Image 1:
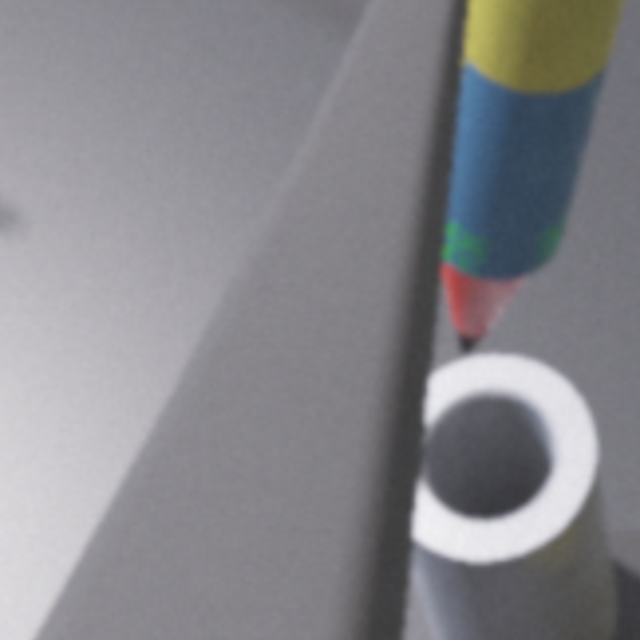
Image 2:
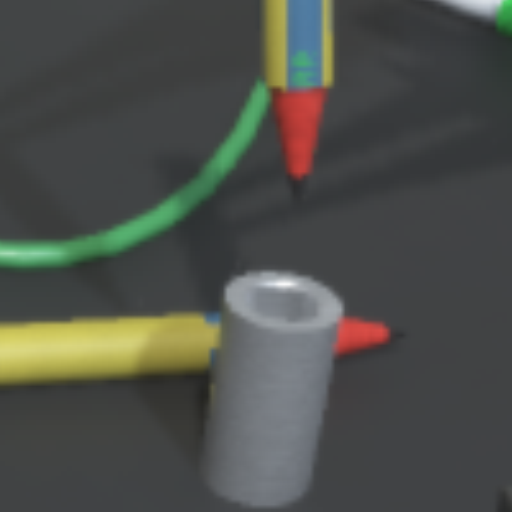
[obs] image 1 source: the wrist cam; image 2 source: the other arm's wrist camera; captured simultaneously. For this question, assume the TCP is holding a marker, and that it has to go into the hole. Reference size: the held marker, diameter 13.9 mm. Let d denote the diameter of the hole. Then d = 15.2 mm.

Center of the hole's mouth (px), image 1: [489, 453]
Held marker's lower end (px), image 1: [466, 349]
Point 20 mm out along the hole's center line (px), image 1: [468, 363]
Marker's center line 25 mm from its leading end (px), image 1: [495, 214]
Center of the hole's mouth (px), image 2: [283, 300]
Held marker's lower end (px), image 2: [298, 202]
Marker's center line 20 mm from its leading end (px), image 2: [297, 102]
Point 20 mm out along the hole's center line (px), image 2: [298, 212]
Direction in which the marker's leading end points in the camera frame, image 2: [0.03, 0.91, 0.41]
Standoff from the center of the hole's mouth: 22.2 mm
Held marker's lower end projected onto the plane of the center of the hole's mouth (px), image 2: [282, 301]
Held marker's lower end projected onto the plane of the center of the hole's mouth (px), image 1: [489, 449]

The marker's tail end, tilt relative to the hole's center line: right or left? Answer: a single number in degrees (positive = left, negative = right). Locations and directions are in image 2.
9

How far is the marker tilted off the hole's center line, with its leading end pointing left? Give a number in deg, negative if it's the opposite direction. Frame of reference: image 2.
-9
